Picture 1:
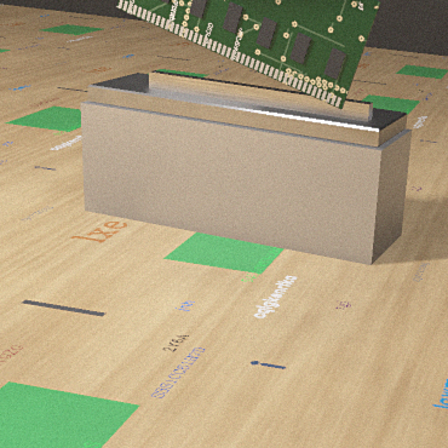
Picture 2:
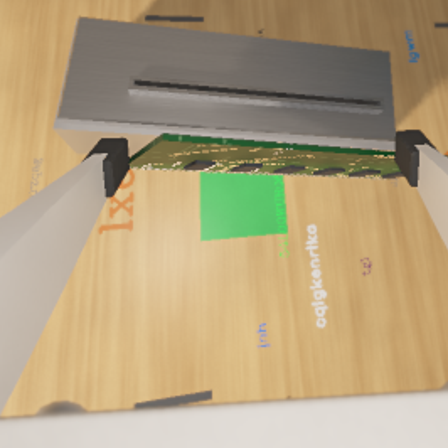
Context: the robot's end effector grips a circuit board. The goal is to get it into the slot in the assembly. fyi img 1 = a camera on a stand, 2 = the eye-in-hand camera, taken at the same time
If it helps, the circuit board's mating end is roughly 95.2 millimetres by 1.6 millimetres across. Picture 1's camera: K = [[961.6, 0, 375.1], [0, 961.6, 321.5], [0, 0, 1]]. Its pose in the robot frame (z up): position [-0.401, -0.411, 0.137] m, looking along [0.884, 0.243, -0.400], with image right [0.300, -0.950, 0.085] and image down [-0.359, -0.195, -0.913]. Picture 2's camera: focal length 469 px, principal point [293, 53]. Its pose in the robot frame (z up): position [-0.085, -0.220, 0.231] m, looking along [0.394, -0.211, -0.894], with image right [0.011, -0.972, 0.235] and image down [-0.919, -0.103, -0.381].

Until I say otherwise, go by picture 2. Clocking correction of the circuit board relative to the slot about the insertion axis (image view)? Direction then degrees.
CW 3 deg

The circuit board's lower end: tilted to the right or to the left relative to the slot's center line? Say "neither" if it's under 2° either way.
left

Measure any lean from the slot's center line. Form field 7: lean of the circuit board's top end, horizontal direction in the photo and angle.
Right, 16°

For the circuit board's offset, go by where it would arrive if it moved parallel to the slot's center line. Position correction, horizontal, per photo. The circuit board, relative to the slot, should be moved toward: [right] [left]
Left

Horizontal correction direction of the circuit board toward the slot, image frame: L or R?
L

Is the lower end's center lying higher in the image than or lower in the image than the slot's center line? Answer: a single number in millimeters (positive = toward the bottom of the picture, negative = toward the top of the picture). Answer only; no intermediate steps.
+31.9

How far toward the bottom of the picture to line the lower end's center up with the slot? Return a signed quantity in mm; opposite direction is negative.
-31.9
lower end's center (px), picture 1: [228, 58]
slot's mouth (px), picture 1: [258, 86]
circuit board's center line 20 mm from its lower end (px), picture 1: [243, 6]
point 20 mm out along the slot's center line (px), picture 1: [260, 37]
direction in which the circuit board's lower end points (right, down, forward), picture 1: [-0.35, 0.82, 0.45]
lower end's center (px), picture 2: [273, 172]
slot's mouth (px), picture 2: [264, 93]
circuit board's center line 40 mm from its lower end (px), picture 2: [345, 151]
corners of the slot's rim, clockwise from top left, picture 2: [139, 80], [375, 100], [376, 105], [139, 85]
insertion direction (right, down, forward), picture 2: [-0.23, 0.38, 0.89]
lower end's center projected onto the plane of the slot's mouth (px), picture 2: [264, 179]
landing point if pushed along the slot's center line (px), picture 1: [227, 99]

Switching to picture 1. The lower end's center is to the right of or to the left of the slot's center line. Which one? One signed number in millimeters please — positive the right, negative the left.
-11.9
